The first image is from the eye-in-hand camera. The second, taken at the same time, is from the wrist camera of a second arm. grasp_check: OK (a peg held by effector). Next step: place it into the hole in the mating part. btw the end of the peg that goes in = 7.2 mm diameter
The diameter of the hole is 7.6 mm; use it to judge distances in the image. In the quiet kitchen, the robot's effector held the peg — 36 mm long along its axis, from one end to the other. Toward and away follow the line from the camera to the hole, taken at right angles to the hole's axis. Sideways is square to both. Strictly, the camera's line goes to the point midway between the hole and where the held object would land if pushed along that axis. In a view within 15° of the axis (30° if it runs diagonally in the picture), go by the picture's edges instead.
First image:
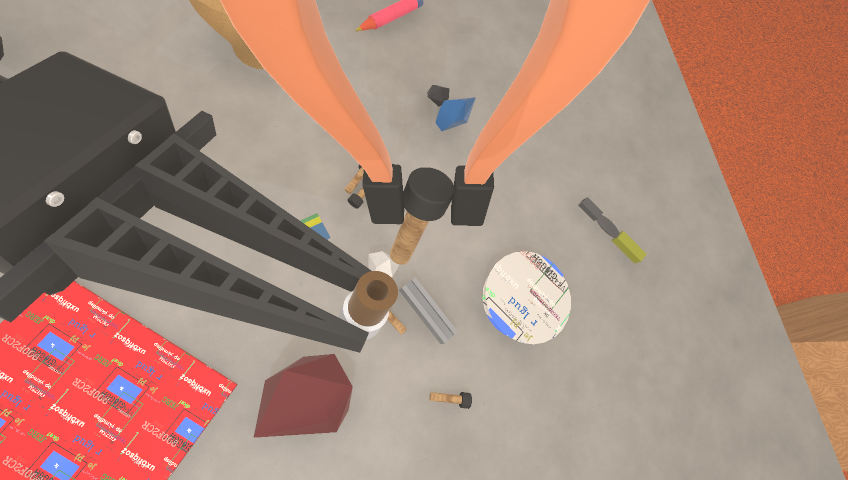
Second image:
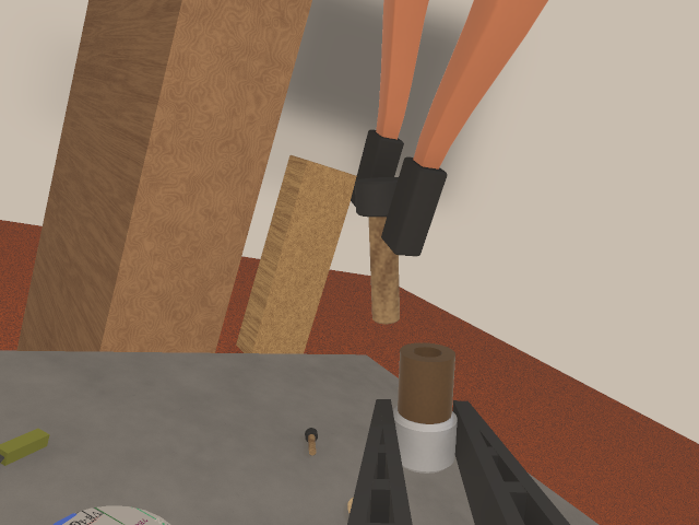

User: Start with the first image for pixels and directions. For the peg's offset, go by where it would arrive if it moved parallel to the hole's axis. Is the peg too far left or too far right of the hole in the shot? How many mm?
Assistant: Right, 0.6 mm
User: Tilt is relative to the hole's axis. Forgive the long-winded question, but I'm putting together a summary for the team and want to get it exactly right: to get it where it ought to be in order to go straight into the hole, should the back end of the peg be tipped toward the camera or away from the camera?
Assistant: Toward
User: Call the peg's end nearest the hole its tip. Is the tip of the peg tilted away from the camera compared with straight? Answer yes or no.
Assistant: no
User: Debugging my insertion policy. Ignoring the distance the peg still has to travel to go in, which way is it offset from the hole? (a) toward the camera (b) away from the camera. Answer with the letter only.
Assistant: b
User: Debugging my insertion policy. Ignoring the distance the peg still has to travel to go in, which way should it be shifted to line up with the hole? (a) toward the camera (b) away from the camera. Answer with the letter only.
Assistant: a
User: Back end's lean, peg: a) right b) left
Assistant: b
